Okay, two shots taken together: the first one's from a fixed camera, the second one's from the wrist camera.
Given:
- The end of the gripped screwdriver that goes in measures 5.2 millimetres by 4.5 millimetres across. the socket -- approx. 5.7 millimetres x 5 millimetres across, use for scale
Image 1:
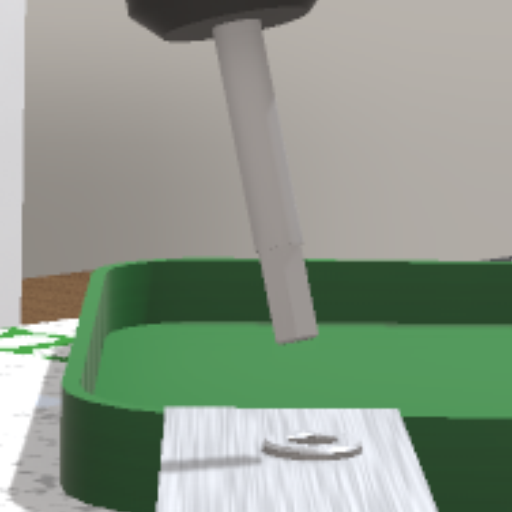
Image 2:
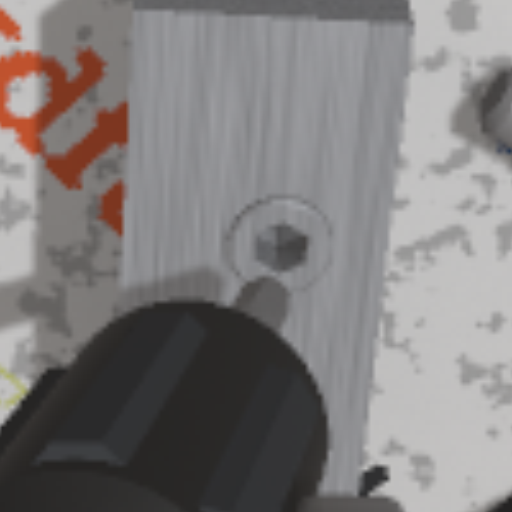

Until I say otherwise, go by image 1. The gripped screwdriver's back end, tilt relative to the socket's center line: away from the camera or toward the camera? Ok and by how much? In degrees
Away, 10°
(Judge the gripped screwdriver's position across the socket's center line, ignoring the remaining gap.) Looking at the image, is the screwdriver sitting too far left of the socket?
Yes
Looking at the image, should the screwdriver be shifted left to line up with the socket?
No
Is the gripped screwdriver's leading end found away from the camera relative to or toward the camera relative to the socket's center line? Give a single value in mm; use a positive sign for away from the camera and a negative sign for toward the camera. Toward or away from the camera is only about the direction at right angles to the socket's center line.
-0.1
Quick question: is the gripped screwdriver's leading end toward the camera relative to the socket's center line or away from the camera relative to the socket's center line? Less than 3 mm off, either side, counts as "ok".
ok
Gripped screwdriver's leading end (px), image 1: (297, 341)
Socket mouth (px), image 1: (312, 439)
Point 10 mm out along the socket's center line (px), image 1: (314, 345)
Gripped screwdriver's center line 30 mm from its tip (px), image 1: (243, 62)
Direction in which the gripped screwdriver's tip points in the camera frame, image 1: [0.20, 0.98, -0.09]
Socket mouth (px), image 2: (281, 249)
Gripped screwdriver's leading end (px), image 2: (266, 298)
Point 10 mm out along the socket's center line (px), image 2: (285, 297)
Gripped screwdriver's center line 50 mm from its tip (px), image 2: (159, 491)
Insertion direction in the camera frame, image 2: [-0.01, -0.54, 0.84]
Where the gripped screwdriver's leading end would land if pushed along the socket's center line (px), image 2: (262, 248)
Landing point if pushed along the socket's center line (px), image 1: (295, 439)
